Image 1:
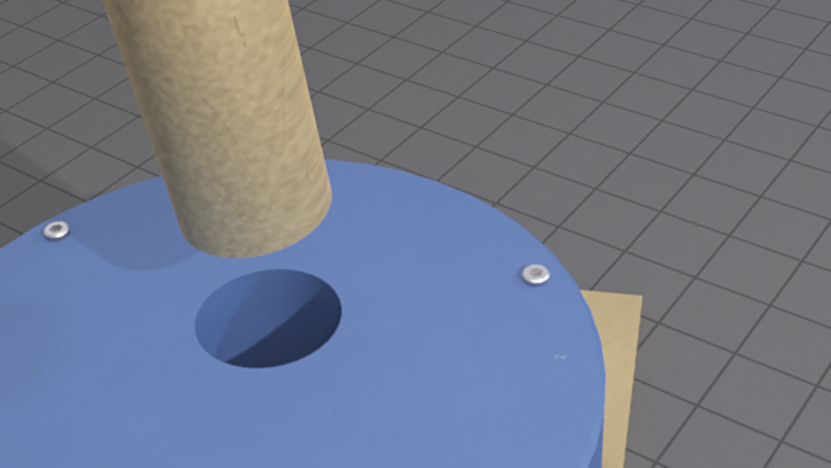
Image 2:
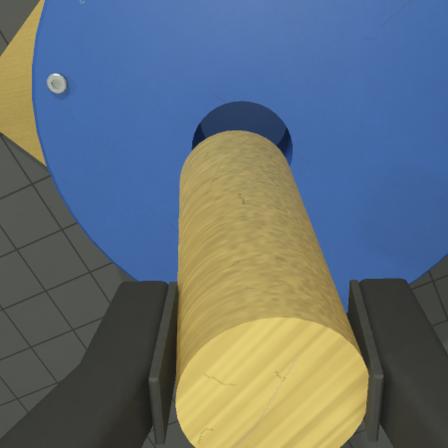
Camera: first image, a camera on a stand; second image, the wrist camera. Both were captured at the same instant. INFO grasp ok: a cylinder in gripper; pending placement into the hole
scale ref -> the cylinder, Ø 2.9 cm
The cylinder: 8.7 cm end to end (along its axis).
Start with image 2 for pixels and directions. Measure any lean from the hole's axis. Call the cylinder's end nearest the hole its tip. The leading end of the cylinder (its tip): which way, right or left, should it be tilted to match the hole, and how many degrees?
Right, 5°
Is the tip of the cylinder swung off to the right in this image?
No.
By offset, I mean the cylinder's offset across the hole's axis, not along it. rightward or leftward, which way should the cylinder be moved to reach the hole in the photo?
rightward
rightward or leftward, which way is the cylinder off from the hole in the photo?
leftward
